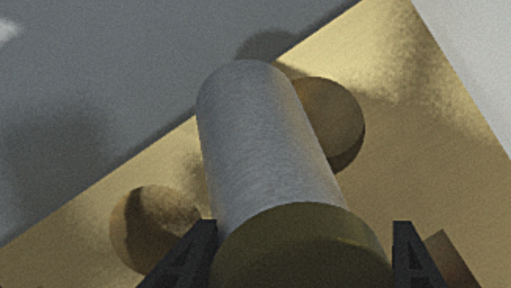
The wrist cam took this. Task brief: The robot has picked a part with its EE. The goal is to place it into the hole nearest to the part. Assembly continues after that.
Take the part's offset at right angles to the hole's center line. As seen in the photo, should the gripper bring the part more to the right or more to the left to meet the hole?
It should bring it more to the right.
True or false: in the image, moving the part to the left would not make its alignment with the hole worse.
False
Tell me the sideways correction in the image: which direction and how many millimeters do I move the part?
Right, 18.2 mm
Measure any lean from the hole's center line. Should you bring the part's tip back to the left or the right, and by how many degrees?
The right, 14°
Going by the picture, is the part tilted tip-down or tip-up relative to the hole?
tip-up
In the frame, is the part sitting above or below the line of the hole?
Above
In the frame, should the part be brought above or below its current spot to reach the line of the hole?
Below
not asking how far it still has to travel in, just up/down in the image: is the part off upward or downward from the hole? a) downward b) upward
b
